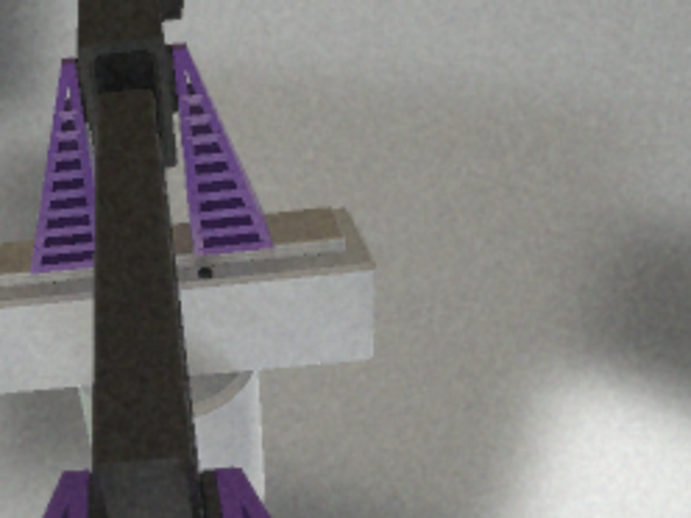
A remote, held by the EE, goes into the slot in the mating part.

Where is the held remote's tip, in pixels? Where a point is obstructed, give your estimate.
(131,144)

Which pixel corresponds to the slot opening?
(129,110)

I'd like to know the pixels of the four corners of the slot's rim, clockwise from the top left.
(91,58), (151,50), (163,158), (109,164)

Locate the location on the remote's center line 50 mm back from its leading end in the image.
(138,270)

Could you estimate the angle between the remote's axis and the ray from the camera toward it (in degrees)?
32.6 degrees

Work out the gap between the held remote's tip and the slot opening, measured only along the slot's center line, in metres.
0.0190 m

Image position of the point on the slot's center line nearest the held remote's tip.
(131,146)

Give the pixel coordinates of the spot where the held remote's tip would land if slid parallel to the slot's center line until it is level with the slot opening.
(129,108)

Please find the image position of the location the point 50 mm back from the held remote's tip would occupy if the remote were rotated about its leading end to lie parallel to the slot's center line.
(139,271)

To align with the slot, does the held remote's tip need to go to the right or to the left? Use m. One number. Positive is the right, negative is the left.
0.0000

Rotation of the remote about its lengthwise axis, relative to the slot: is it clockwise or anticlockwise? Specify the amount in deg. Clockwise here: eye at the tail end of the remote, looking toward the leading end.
0.0 degrees

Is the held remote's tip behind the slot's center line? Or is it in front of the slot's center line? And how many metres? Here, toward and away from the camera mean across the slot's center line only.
In front, 0.0006 m

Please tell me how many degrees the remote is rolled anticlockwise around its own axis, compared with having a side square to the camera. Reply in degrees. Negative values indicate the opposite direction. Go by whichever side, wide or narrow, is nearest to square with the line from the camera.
+4.1
